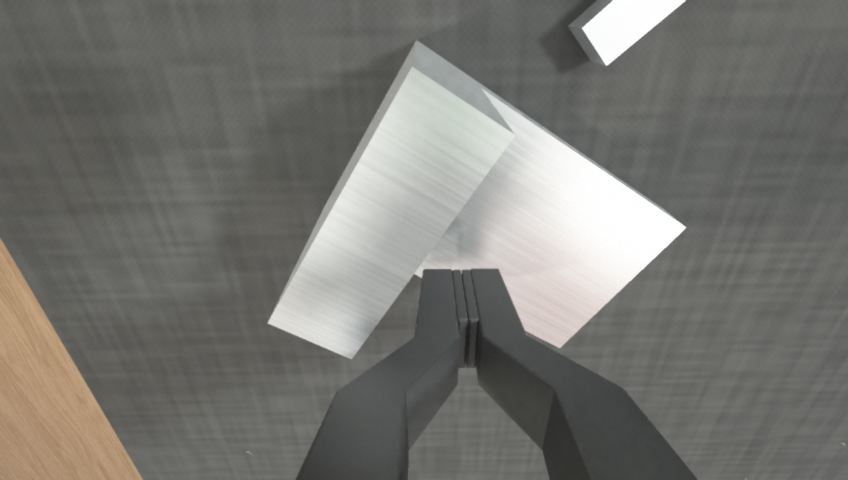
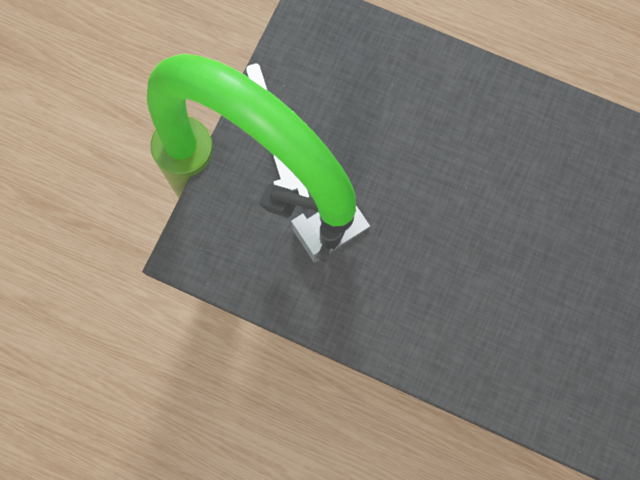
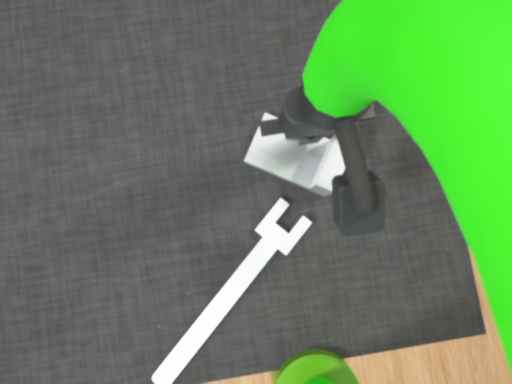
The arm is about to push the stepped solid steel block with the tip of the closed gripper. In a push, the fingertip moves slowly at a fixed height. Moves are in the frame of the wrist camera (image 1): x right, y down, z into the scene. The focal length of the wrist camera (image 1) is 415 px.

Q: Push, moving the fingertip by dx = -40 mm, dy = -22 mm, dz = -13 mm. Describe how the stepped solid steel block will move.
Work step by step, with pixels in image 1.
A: The push goes from (460, 292) to (306, 210).
In image 1, it goes mostly left.
The center of mass is at (460, 208). Projected to the push's height, it's at (463, 224).
The push's line passes below the center of mass.
Pushing left, below the center of mass, turns it clockwise.
Answer: It slides, and turns clockwise by about 40° (seen from above).
